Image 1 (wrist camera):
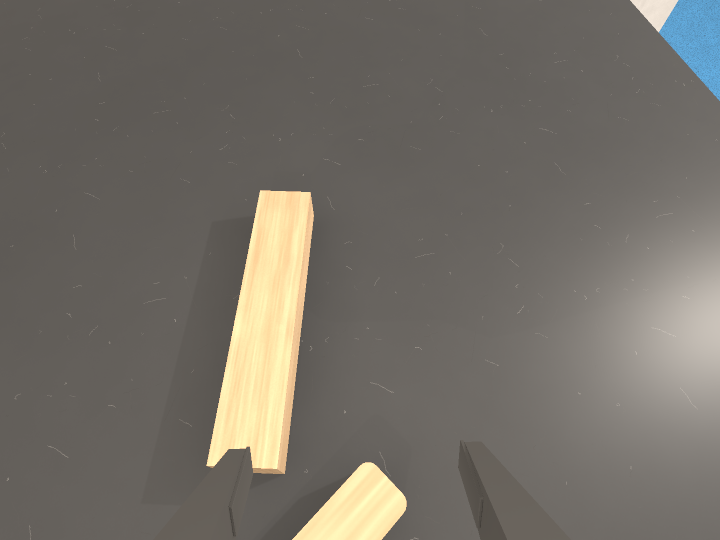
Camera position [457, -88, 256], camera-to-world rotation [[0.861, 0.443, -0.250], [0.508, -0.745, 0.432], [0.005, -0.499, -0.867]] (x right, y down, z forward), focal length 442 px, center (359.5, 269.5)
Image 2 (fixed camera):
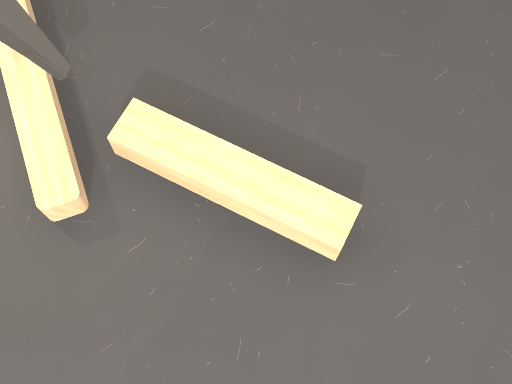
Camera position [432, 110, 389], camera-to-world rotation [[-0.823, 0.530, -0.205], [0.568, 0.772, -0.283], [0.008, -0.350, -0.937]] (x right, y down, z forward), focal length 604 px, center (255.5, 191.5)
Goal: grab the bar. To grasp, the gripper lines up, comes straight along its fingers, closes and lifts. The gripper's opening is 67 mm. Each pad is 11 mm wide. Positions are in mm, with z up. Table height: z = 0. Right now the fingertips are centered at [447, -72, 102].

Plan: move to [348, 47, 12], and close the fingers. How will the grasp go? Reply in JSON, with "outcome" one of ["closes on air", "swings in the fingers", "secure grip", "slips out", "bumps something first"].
{"outcome": "bumps something first"}
